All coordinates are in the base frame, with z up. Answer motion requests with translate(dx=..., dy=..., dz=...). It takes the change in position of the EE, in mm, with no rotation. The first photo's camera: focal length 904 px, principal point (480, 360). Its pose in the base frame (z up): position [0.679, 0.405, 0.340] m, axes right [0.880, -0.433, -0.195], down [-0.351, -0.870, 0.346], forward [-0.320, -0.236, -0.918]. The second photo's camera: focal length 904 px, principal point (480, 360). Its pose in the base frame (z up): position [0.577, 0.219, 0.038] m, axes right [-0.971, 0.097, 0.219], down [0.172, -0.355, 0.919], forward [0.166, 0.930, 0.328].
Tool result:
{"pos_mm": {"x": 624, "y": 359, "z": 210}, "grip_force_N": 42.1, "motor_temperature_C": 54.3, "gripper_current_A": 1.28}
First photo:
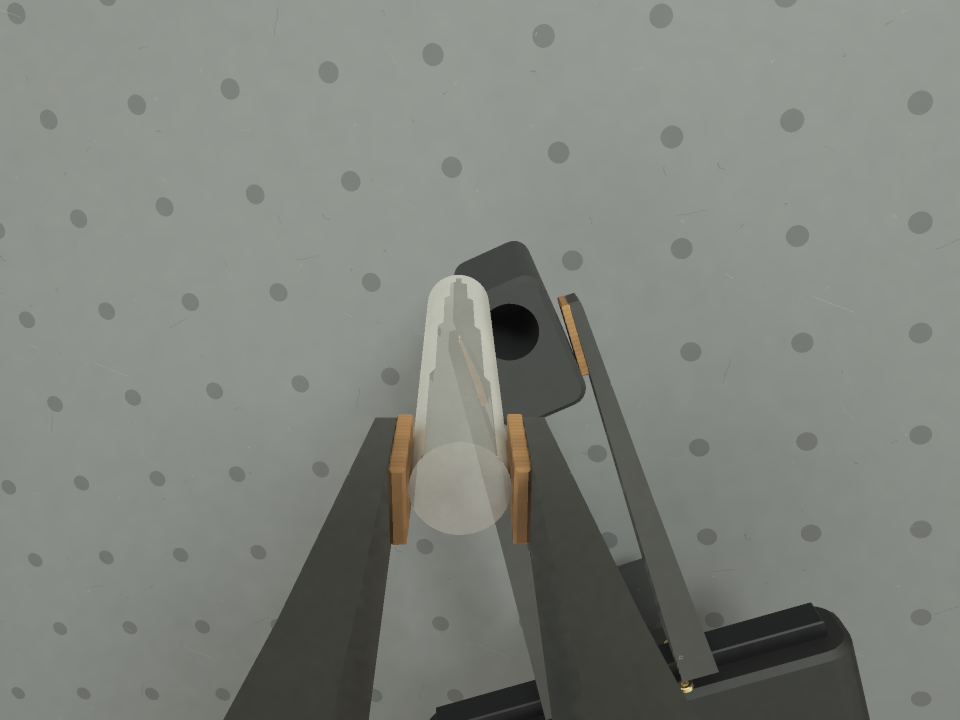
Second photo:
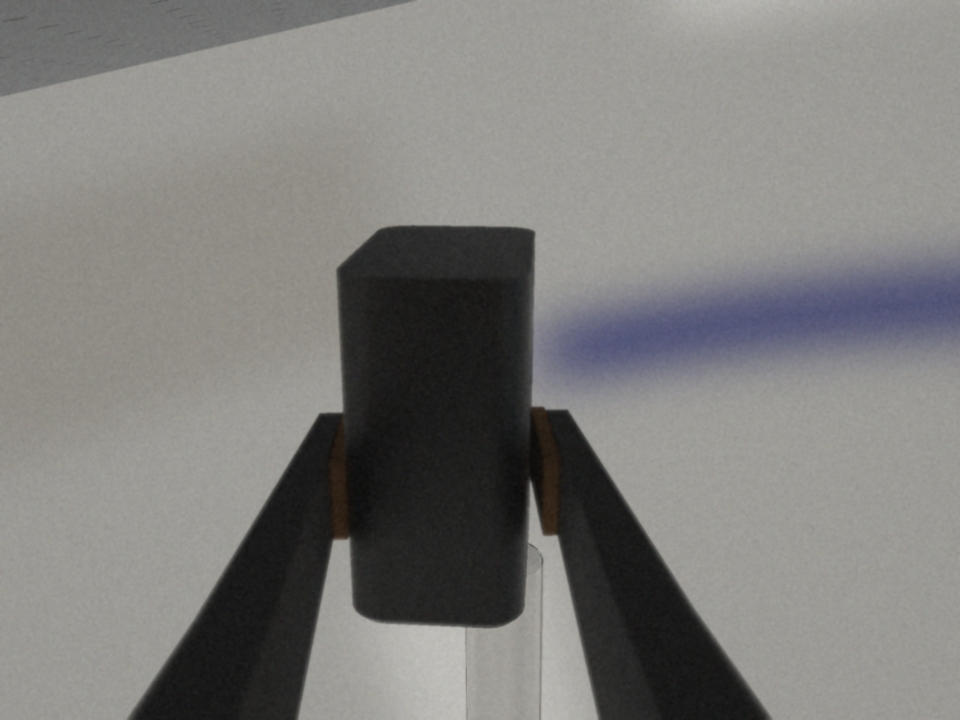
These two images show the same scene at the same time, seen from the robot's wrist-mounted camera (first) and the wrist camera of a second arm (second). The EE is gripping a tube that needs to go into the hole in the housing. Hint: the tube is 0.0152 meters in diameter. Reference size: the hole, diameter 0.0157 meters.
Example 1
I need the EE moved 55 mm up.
translate(dx=0, dy=0, dz=55)
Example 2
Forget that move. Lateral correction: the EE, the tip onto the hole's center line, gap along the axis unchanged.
translate(dx=7, dy=-16, dz=-2)
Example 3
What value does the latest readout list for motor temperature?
54.3 C
